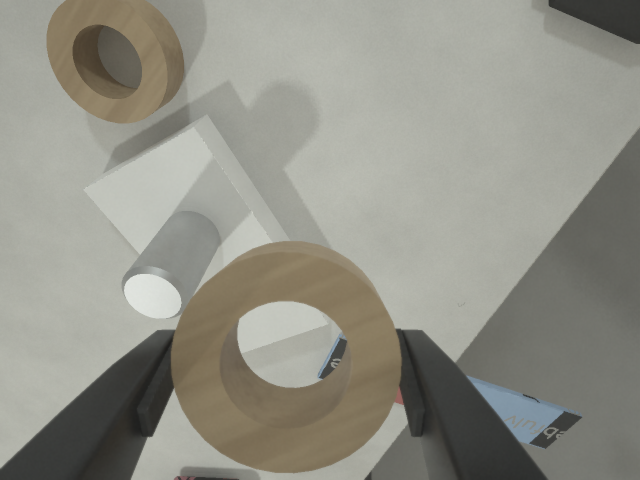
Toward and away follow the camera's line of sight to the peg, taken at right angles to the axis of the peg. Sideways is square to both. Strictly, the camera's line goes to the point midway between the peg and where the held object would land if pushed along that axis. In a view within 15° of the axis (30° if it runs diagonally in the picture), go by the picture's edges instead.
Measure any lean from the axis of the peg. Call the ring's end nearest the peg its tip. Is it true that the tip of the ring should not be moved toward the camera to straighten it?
No
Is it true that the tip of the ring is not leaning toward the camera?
Yes
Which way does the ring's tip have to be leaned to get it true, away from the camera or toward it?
Toward
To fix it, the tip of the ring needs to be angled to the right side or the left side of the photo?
It needs to be angled to the left side.
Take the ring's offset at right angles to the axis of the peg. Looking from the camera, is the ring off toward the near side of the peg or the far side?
Near side
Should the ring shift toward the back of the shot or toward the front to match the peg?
Toward the back
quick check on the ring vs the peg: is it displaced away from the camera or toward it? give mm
toward the camera, 53.3 mm
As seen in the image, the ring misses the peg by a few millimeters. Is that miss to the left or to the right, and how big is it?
To the right, 40.8 mm
